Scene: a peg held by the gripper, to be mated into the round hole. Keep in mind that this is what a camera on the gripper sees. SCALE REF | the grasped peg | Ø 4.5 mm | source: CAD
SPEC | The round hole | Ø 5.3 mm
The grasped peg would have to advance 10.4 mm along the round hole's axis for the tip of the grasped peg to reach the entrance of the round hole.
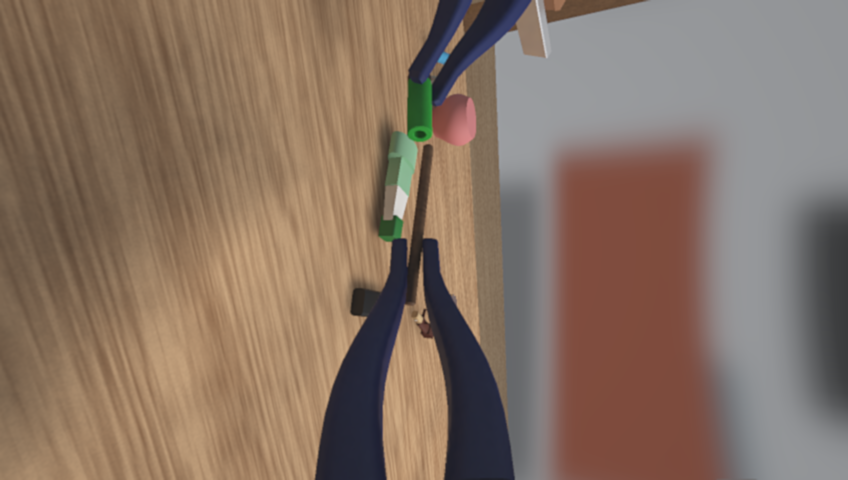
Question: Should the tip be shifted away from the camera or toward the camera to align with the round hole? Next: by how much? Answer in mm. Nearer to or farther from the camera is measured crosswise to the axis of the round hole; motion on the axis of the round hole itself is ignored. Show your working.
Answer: Tip at [428, 146], round hole at [419, 134]
Gap along the axis ≈ 10.4 mm
Pushed straight in, it lands at [428, 125]
Its miss has a component of 9.5 px toward the camera
Scale that way ≈ 1.5 px/mm
Offset = 9.5 / 1.5 = 6.3 mm
Answer: 6.3 mm away
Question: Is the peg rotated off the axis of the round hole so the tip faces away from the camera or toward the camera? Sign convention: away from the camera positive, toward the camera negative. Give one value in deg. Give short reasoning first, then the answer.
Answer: If it were straight, the peg would be seen about 54° from end-on
It's seen about 54° from end-on
Its rear end leans 54 - 54 = 0°
Answer: 0
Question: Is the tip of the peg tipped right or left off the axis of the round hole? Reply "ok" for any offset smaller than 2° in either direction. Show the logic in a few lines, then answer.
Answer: Tip at [428, 146]
50 mm back along its center line: [414, 260]
If it were straight, that would be at [430, 261]
The difference has a component of 15.8 px left
At about 2.71 px/mm, that's 15.8 / 2.71 = 5.8 mm
Its rear end leans asin(5.8 / 50) = 7° that way, so its tip points right
Answer: right
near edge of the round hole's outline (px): [419, 131]
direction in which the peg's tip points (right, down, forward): [0.11, -0.94, 0.33]
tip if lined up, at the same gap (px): [419, 154]
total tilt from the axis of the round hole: 7°
